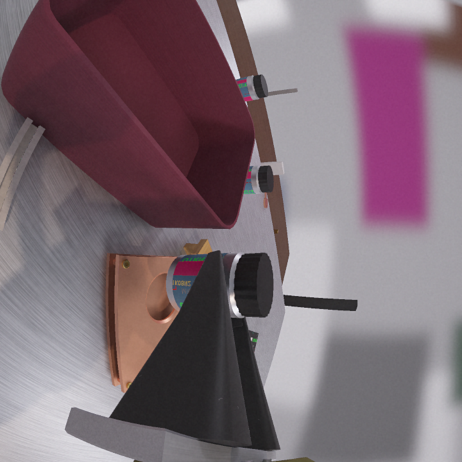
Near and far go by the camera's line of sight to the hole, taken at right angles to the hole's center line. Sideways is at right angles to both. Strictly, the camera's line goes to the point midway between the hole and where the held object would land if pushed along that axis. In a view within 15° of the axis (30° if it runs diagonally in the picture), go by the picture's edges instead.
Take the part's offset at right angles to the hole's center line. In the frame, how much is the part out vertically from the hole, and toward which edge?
13.2 mm, toward the top edge
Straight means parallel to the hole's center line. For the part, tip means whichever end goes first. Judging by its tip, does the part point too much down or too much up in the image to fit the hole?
down
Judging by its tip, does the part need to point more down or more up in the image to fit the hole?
up
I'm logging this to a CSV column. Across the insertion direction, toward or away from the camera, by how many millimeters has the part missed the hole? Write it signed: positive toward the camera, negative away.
18.4
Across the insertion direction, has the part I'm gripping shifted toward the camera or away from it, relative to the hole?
It has shifted toward the camera.
